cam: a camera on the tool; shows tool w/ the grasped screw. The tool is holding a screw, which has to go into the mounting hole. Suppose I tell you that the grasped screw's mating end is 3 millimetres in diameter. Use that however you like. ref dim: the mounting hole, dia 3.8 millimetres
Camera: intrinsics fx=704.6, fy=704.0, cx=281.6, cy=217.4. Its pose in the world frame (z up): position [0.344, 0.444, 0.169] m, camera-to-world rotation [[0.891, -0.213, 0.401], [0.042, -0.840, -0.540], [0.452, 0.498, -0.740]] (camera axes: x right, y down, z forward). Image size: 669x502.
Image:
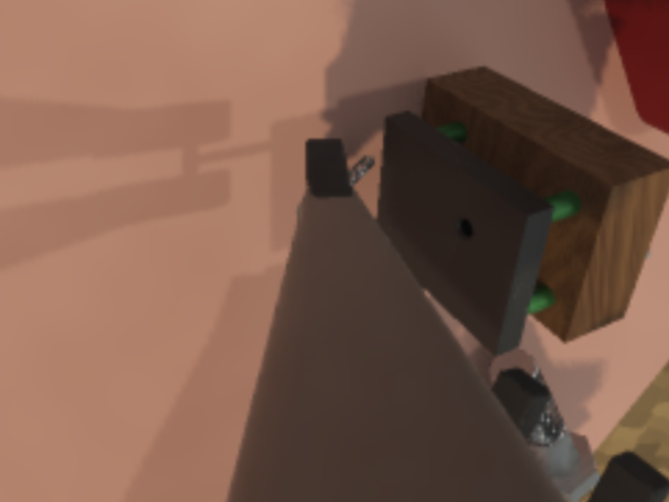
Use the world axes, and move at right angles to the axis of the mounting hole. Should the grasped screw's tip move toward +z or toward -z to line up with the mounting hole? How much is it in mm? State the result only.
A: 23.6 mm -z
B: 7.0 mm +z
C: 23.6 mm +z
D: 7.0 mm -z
C
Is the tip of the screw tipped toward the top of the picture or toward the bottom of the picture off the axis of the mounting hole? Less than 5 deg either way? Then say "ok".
up
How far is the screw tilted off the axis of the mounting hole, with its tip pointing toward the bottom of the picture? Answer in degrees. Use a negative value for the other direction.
-18
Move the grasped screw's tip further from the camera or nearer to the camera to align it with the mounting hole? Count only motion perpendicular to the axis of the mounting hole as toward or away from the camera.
nearer
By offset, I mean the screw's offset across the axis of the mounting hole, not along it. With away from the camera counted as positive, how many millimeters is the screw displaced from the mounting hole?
14.9 mm
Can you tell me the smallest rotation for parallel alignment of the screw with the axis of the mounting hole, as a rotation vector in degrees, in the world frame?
[2, -34, 4]
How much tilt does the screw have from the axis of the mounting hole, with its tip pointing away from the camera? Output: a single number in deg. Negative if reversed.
+30
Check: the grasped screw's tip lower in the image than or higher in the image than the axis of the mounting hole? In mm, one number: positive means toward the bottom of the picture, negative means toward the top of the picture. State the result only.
-19.2
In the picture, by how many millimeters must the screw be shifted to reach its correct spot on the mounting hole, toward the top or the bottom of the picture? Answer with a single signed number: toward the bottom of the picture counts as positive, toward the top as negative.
+19.2 mm
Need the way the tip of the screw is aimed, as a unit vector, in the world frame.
[0.82, -0.02, -0.57]
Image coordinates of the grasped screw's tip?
(368,160)
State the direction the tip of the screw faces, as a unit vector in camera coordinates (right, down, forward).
[0.48, -0.44, 0.76]
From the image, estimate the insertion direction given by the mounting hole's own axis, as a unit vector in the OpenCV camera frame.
[0.89, -0.26, 0.37]
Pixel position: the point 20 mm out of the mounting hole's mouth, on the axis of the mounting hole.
(380,256)
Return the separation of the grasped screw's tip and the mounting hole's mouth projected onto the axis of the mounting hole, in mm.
7.9
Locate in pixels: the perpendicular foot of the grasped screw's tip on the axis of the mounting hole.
(432,239)
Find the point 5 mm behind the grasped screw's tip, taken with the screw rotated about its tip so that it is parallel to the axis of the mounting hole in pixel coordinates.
(348,166)
